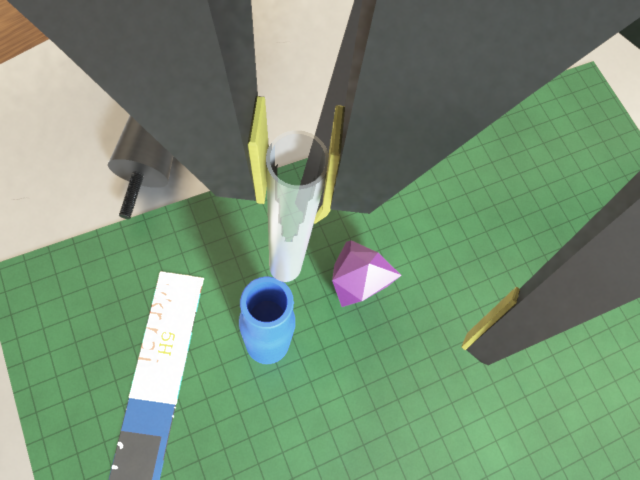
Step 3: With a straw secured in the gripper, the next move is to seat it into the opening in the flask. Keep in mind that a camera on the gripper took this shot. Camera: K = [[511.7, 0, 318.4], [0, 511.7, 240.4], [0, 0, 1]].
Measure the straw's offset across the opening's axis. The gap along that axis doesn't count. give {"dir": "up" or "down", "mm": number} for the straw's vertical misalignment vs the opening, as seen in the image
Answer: {"dir": "up", "mm": 7.8}
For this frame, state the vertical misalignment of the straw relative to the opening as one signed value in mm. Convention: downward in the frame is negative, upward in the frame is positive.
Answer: +7.8 mm
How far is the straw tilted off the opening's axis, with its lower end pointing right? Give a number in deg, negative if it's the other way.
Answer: 0
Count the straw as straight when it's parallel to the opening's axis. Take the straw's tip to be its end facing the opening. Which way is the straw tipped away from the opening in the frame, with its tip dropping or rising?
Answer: rising
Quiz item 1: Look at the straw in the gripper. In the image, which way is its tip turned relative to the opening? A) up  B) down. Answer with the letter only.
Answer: A
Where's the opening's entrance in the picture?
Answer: (266, 301)
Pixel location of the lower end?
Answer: (285, 266)
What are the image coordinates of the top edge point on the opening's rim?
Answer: (267, 281)
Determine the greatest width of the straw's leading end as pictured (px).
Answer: 32 px
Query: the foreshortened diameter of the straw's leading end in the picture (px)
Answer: 31 px
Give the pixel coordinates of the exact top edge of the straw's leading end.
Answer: (285, 250)
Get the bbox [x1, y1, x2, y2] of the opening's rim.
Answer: [246, 281, 287, 322]
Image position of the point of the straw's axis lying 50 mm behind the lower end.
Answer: (291, 215)
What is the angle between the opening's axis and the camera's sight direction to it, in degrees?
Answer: 12 degrees
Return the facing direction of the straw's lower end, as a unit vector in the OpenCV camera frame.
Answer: [-0.09, 0.25, 0.96]
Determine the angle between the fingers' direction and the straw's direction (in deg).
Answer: 5 degrees
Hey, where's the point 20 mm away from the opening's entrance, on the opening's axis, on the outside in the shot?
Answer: (266, 287)
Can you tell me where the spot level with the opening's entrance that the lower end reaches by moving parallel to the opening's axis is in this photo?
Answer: (283, 278)
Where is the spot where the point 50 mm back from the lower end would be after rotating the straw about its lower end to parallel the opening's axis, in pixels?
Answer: (292, 199)
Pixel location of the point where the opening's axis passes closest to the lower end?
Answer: (266, 291)
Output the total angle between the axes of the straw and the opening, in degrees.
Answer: 4 degrees
